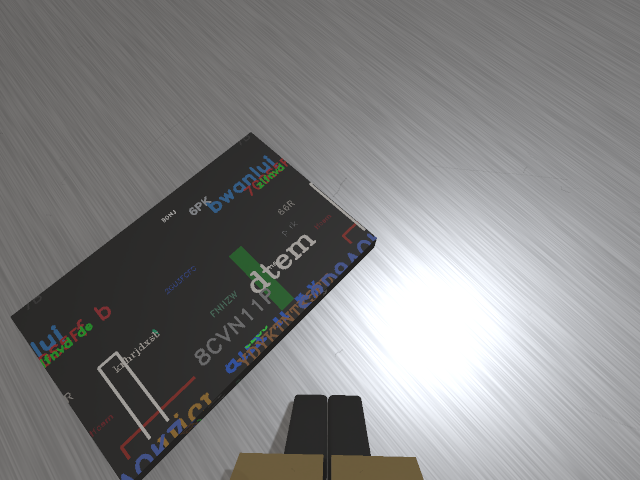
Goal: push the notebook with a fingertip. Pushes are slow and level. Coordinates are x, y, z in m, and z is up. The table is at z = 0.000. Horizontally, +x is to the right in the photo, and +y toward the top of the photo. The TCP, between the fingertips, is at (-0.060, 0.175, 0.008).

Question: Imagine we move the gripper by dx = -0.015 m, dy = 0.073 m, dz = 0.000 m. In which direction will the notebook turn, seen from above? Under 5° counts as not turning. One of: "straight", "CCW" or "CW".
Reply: CCW
